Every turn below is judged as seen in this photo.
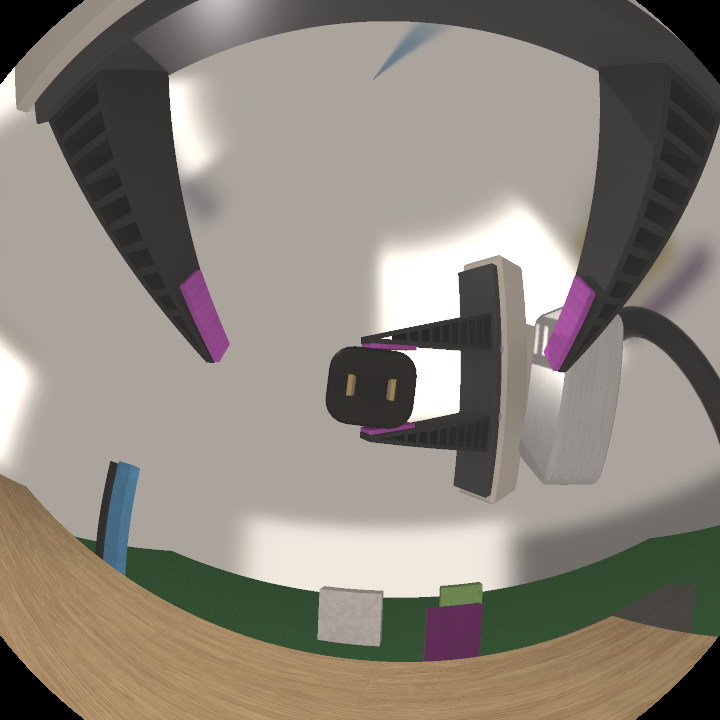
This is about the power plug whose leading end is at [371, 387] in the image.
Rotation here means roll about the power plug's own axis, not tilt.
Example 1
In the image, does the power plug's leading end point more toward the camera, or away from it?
Toward
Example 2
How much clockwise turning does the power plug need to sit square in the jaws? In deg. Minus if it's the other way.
-6
